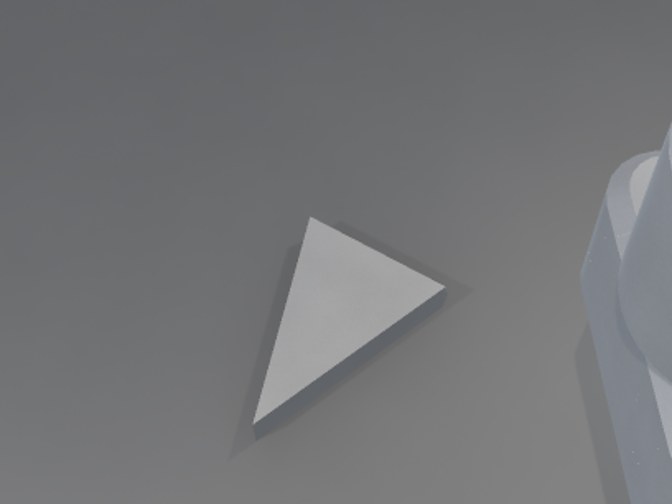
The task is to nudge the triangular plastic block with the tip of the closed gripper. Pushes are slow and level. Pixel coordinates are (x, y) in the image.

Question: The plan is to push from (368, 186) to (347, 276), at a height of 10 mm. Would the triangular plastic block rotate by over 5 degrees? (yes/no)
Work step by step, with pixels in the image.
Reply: In the image, it goes mostly down.
The center of mass is at (338, 315).
The push's line passes through the center of mass.
Pushing down, through the center of mass, slides it with almost no turn.
Answer: no
